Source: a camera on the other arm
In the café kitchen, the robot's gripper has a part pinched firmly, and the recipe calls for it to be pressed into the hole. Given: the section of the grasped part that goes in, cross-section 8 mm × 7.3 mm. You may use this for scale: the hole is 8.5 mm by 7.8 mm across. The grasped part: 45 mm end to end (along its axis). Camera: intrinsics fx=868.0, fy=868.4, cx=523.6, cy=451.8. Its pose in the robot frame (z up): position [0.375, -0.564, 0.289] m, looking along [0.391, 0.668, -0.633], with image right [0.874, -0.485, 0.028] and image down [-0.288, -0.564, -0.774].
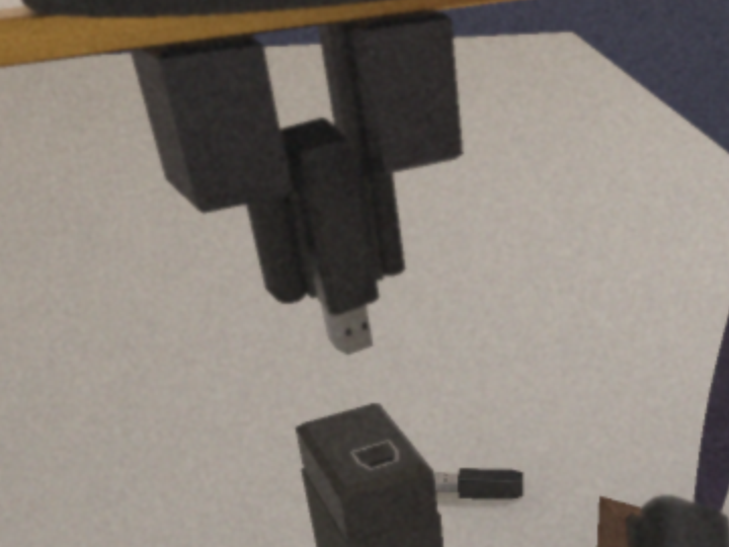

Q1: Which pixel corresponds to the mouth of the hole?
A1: (376, 455)
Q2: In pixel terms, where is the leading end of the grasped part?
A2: (353, 342)
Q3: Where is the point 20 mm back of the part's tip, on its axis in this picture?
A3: (337, 258)
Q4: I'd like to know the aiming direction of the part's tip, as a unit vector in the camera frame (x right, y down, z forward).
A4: [0.01, 0.70, 0.71]
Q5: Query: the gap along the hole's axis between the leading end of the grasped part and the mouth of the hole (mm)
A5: 27.4
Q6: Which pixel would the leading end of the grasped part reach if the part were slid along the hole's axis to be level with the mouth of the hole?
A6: (368, 451)
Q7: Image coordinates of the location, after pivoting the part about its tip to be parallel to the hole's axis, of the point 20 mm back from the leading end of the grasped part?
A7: (340, 249)
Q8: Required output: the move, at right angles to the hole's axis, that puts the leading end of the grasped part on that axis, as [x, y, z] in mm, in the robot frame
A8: [1.0, -2.4, 0.2]
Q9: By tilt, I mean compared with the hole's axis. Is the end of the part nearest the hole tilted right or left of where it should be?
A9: right
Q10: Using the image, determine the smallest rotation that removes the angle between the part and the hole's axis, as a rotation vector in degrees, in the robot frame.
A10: [-9, 5, 0]
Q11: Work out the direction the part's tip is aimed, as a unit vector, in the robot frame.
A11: [0.09, 0.07, -0.99]
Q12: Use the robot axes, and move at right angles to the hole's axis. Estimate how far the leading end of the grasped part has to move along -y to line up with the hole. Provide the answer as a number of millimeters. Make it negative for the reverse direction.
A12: 2.4
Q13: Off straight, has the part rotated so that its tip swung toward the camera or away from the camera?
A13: Away from the camera
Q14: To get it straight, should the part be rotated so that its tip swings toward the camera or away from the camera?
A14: Toward the camera
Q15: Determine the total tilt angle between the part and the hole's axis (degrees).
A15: 10.6
